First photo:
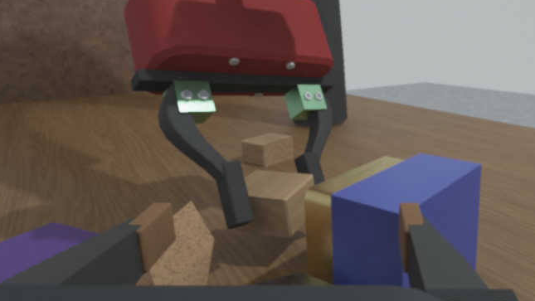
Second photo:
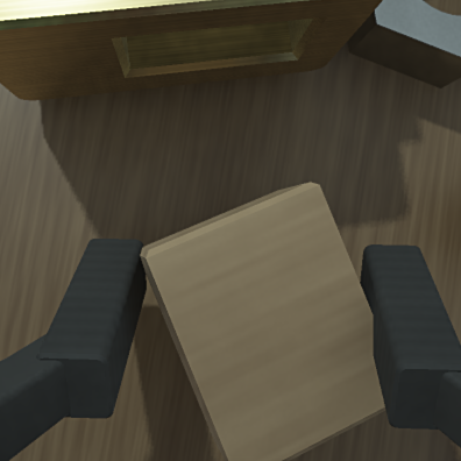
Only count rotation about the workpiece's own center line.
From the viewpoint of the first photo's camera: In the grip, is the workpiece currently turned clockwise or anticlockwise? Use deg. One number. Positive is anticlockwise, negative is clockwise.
15
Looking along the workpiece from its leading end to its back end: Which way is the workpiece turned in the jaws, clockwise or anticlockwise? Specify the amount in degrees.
15° anticlockwise
